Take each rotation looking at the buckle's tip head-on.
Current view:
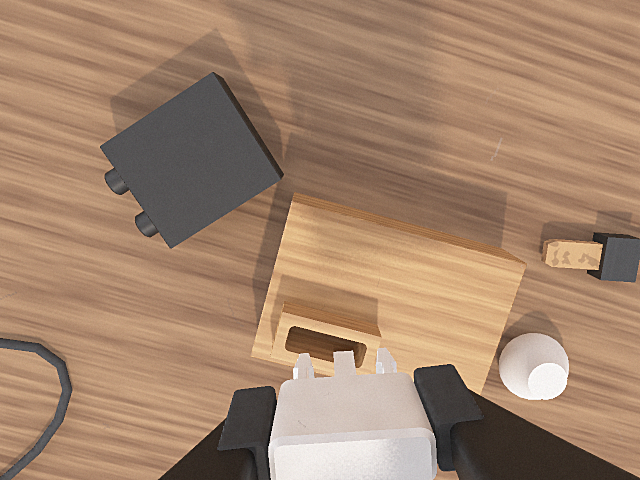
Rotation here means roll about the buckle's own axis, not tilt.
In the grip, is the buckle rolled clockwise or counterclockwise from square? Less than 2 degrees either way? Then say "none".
counterclockwise

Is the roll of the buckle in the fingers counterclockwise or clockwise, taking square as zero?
counterclockwise

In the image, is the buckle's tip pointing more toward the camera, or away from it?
away
